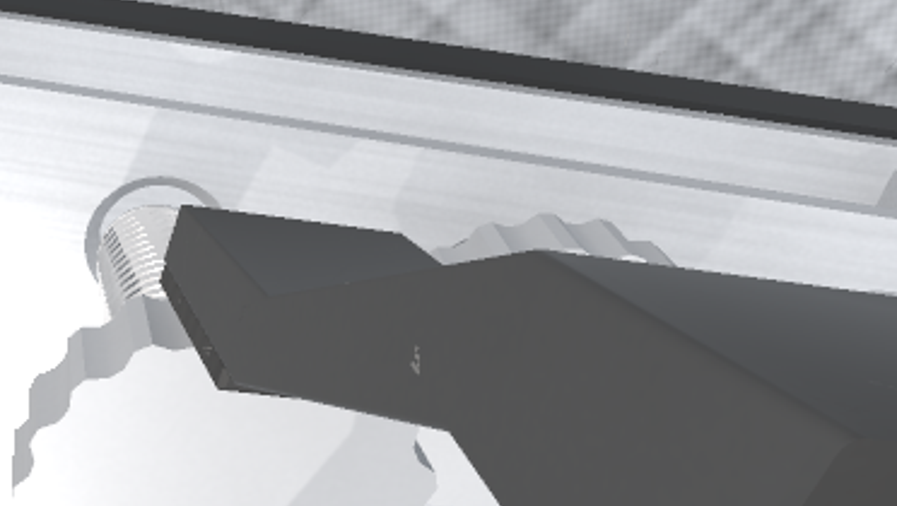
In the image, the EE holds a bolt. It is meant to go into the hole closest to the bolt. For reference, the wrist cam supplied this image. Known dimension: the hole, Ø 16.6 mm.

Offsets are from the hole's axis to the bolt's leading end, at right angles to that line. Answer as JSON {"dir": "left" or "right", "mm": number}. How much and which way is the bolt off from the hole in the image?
{"dir": "left", "mm": 1}
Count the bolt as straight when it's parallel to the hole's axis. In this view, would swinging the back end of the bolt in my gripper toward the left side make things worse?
No
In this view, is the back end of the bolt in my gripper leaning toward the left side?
No
